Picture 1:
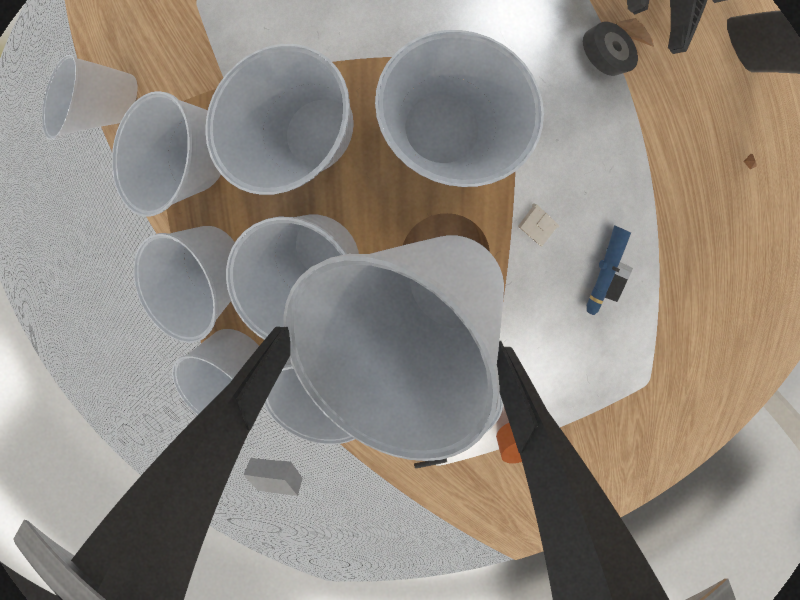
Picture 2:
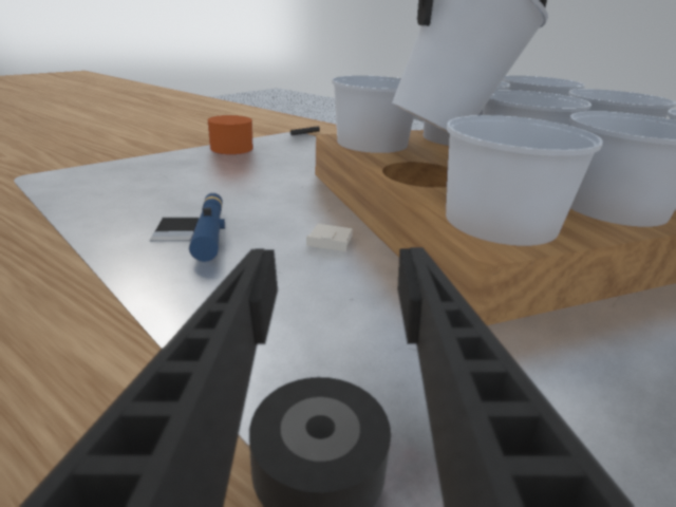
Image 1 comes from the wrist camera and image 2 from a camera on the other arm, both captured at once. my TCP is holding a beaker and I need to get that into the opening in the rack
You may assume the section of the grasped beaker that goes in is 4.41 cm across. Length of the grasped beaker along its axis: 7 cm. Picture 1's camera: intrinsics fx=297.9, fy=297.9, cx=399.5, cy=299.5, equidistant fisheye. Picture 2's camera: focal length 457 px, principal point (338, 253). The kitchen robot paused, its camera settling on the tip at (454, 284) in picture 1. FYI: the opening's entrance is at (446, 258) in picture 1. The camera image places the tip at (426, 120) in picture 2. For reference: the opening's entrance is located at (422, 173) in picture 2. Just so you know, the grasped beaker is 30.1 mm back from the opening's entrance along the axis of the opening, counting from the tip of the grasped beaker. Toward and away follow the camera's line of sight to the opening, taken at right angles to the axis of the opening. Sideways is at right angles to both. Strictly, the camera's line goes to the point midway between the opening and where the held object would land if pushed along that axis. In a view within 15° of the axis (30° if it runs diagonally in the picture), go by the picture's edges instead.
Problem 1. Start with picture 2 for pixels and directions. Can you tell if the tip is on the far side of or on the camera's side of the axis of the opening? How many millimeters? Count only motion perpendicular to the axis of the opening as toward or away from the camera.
2.3 mm to the far side
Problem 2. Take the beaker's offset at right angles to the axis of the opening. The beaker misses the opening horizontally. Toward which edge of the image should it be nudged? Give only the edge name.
right
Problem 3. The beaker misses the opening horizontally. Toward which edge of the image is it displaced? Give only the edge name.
left
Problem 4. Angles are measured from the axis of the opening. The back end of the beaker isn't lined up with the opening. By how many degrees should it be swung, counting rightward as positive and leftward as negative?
-21°
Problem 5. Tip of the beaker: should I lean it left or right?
Right.
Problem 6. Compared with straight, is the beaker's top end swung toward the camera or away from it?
The top end is swung away from the camera.
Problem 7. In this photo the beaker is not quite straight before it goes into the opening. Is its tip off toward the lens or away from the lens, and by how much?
Toward the lens, 13°
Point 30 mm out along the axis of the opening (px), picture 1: (454, 278)
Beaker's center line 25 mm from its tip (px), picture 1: (434, 307)
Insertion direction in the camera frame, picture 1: [0.03, -0.43, 0.90]
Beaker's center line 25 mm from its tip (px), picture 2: (449, 78)
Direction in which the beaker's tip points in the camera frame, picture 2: [-0.43, 0.85, 0.30]
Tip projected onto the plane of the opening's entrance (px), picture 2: (419, 172)
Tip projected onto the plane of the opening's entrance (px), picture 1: (446, 263)
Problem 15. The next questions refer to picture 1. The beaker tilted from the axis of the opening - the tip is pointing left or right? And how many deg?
22° right
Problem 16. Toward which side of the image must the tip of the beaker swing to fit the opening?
Left
